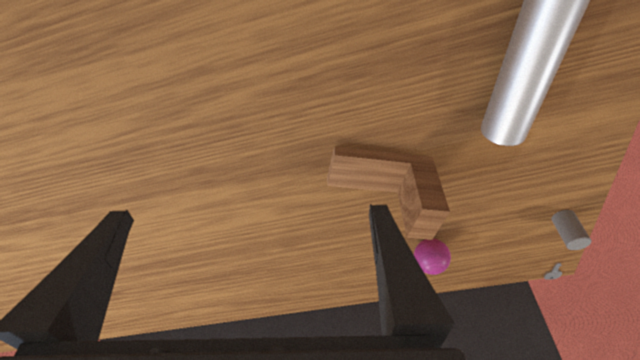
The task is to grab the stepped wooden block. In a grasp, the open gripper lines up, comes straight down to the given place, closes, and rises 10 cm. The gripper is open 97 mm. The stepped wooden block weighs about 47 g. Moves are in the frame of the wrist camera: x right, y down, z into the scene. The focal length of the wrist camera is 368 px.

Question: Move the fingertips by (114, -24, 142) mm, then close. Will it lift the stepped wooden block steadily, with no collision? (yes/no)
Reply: no

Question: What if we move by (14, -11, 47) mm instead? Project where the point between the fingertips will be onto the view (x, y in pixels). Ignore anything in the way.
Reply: (293, 183)

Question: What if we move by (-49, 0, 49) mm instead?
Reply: (176, 204)
